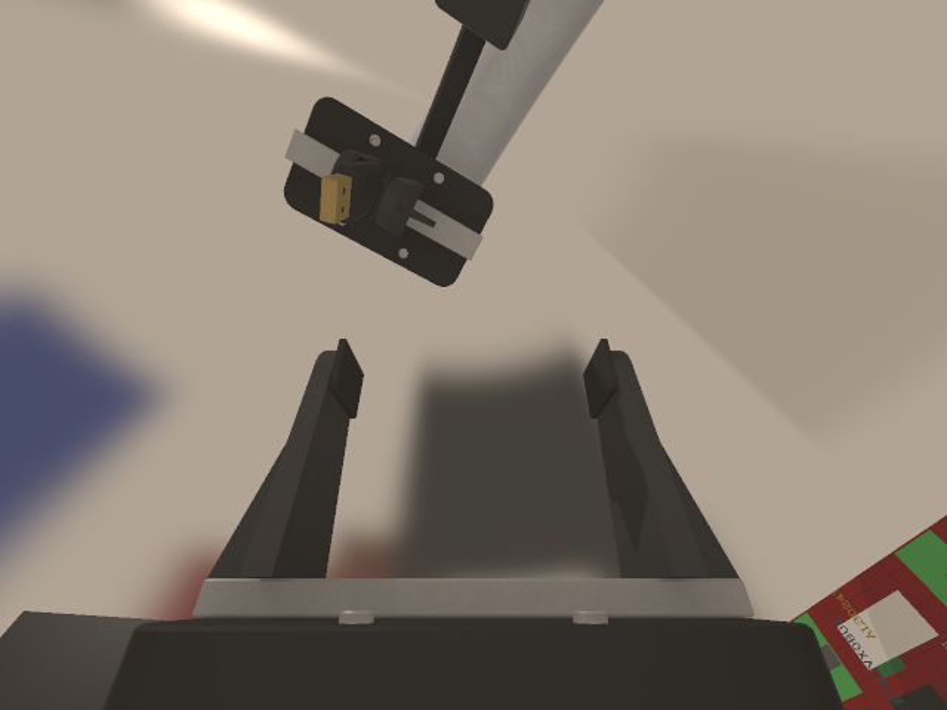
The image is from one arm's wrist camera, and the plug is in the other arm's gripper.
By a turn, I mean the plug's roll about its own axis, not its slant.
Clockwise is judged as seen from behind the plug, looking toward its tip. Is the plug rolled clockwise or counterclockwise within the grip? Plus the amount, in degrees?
Clockwise, 14°
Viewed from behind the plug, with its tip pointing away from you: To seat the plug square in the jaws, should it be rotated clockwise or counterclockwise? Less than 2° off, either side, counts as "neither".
Counterclockwise
